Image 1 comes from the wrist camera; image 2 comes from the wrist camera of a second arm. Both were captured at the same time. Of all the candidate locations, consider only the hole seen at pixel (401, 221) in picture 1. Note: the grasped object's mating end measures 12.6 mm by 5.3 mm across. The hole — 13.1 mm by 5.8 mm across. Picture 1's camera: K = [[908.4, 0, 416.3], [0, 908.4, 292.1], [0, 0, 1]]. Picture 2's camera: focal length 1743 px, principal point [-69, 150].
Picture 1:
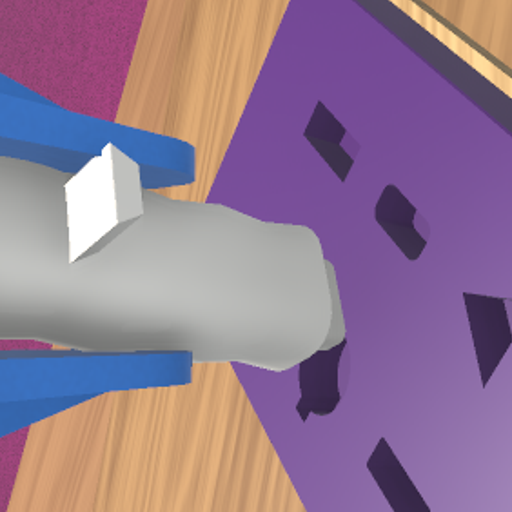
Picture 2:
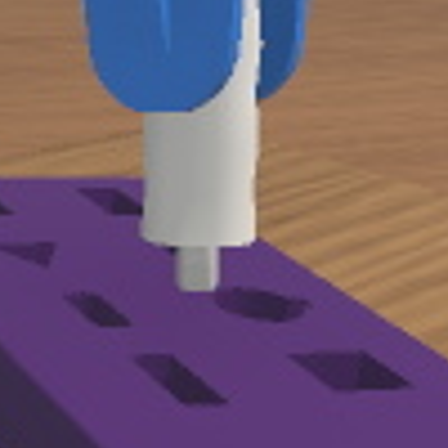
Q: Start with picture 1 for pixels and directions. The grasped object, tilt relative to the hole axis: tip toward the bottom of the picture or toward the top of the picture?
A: Down
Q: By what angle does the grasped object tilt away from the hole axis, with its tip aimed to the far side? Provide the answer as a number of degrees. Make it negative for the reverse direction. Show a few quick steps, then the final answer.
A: Tip at [327, 305]
30 mm back along its center line: [129, 270]
If it were straight, that would be at [113, 274]
The difference has a component of 12.7 px to the near side
At about 3.32 px/mm, that's 12.7 / 3.32 = 3.8 mm
Its tail end leans asin(3.8 / 30) = 7° that way, so its tip points to the far side
Answer: 7
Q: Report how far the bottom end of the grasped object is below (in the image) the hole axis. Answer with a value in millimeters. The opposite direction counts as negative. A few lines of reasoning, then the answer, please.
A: Tip at [327, 305], hole at [401, 221]
Gap along the axis ≈ 4.3 mm
Pushed straight in, it lands at [353, 308]
Its miss has a component of 94.4 px toward the bottom of the picture
Scale that way ≈ 7.32 px/mm
Offset = 94.4 / 7.32 = 12.9 mm
Answer: 12.9
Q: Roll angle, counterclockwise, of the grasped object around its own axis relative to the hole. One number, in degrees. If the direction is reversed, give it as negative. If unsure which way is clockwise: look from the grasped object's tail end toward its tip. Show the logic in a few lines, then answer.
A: Across its tip, its midline runs from [320, 265] to [335, 345]
Matched to the hole, that would run from [307, 279] to [348, 331]
So it's rolled about 30° clockwise
Answer: -30
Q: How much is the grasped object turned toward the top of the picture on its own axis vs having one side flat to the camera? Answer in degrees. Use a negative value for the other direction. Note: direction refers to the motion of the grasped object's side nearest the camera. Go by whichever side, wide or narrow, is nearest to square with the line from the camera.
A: 29
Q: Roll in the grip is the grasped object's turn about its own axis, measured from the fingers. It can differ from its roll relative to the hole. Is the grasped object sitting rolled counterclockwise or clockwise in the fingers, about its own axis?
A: Counterclockwise
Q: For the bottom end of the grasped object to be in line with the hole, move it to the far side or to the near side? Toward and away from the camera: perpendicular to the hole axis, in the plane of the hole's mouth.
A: Near side
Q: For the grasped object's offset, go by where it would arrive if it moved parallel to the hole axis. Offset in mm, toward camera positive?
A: -7.3 mm
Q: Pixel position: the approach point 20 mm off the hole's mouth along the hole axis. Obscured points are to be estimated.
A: [271, 192]
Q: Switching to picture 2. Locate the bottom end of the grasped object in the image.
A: [197, 278]
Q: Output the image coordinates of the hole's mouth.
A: [96, 309]
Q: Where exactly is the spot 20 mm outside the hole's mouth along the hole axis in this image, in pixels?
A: [116, 170]
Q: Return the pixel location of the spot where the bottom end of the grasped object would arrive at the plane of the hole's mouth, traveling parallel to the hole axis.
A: [193, 307]
